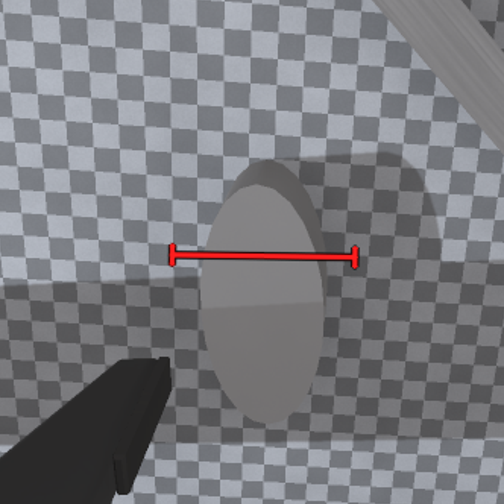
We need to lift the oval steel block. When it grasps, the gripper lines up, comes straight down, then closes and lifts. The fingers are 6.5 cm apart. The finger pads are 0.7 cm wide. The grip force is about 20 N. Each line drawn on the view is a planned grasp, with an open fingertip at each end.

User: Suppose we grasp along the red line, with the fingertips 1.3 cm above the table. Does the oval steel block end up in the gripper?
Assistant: Yes.
